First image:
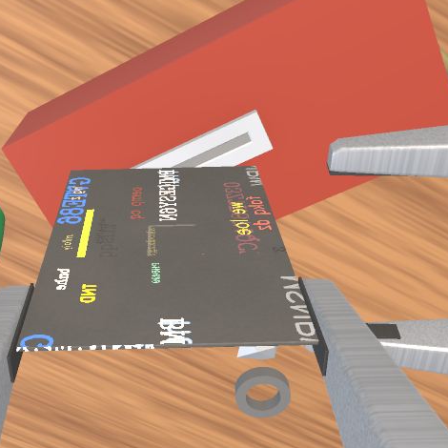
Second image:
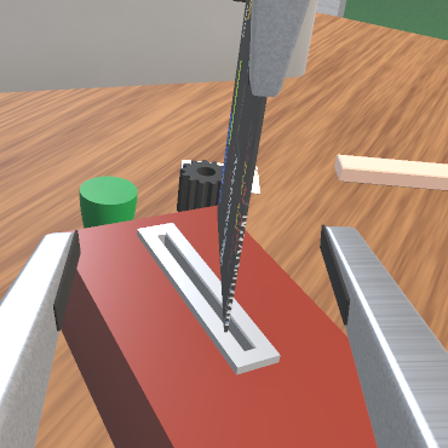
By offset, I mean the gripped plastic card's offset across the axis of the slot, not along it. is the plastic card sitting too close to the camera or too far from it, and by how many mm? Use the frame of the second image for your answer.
too far from the camera, 1 mm
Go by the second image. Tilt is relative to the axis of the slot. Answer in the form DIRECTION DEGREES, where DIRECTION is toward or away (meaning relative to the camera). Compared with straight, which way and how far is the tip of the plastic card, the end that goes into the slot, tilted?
away 2.7
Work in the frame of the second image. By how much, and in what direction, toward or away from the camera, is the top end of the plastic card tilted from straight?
2.7° toward the camera
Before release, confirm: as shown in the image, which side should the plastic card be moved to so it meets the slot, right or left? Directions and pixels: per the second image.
Left
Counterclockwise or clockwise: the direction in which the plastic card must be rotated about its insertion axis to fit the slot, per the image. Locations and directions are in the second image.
counterclockwise
